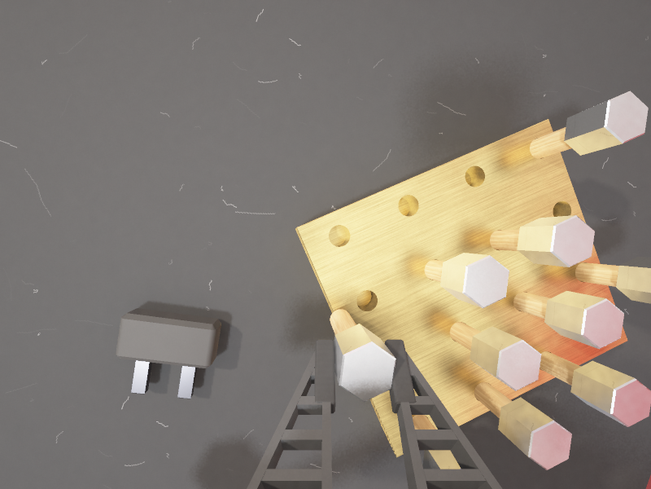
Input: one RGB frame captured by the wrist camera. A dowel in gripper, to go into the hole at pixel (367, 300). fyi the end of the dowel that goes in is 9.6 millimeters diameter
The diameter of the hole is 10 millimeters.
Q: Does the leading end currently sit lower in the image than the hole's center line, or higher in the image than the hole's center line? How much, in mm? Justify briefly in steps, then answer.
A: Leading end at (340, 319), hole at (367, 300)
Gap along the axis ≈ 1.5 mm
Pushed straight in, it lands at (339, 318)
Its miss has a component of 17.0 px down in the image
Scale that way ≈ 2.13 px/mm
Offset = 17.0 / 2.13 = 8.0 mm
=> lower, 8.0 mm

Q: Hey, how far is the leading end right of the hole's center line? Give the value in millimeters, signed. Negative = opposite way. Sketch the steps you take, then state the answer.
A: Leading end at (340, 319), hole at (367, 300)
Gap along the axis ≈ 1.5 mm
Pushed straight in, it lands at (339, 318)
Its miss has a component of 27.2 px left
Scale that way ≈ 2.12 px/mm
Offset = 27.2 / 2.12 = 12.8 mm
=> -12.8

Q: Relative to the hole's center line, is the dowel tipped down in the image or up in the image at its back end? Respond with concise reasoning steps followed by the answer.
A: Leading end at (340, 319)
50 mm back along its center line: (365, 367)
If it were straight, that would be at (365, 360)
The difference has a component of 7.3 px down in the image
At about 3.21 px/mm, that's 7.3 / 3.21 = 2.3 mm
Its back end leans asin(2.3 / 50) = 3° that way, so its leading end points up in the image
=> down
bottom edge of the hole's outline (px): (367, 311)
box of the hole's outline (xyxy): [356, 290, 377, 311]
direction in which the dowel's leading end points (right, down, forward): [-0.11, -0.09, 0.99]
